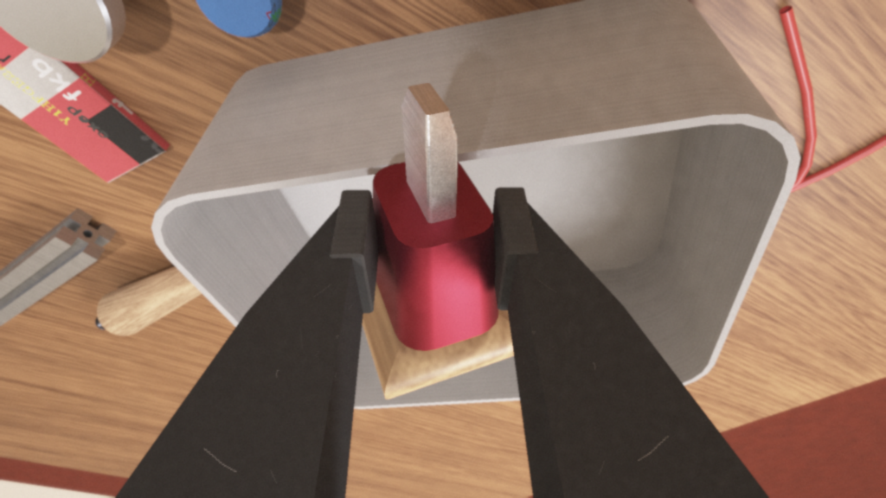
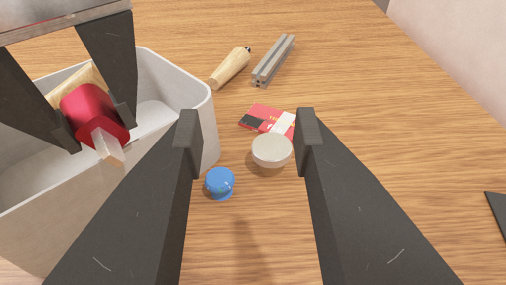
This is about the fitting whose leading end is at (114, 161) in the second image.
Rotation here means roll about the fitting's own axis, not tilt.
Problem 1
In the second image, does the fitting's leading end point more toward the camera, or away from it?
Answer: toward
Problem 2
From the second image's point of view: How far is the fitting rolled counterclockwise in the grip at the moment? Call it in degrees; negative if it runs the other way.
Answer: 19
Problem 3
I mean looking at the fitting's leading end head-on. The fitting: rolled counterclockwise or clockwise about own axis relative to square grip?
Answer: counterclockwise
